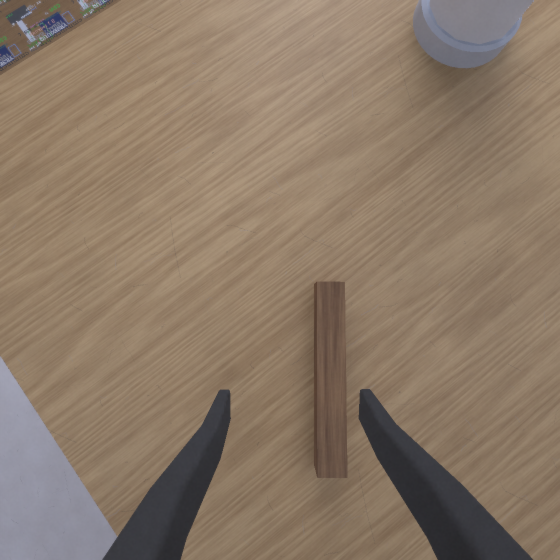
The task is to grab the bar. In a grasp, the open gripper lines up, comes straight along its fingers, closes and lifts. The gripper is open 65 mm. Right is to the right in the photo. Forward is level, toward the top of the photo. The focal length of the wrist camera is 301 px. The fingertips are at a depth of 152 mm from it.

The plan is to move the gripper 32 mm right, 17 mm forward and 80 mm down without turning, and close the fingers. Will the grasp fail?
No

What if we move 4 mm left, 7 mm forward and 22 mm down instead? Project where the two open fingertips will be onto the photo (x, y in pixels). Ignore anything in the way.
(229, 381) and (342, 380)

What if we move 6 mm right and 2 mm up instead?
(241, 405) and (371, 405)
